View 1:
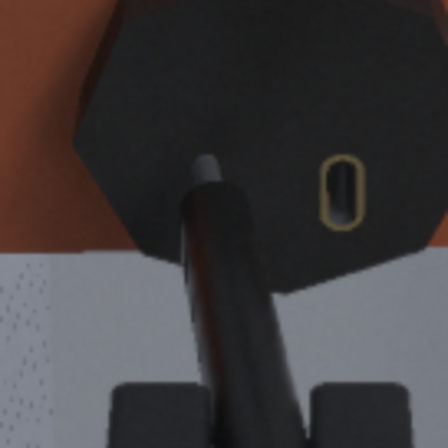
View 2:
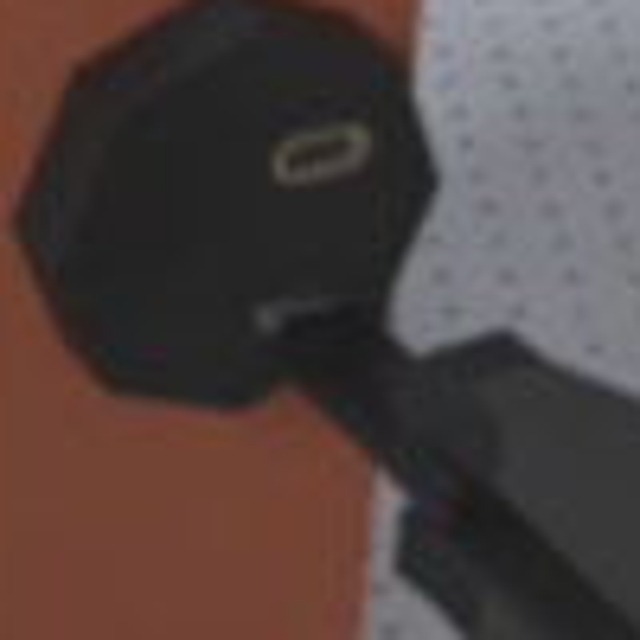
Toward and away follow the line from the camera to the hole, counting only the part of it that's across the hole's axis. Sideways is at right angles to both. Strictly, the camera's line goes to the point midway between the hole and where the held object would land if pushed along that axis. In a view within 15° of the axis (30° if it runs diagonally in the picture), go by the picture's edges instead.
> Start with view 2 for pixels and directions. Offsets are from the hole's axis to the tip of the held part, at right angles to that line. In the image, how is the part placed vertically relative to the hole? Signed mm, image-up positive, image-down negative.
-13 mm

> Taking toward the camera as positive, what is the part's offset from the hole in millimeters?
-7 mm

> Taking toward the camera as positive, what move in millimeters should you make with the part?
7 mm

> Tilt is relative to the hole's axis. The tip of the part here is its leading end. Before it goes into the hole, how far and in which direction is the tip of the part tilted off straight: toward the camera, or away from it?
12° away from the camera

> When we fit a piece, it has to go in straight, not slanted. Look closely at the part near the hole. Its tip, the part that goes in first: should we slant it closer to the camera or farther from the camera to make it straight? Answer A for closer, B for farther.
A

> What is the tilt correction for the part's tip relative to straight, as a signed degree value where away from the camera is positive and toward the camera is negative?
-12°
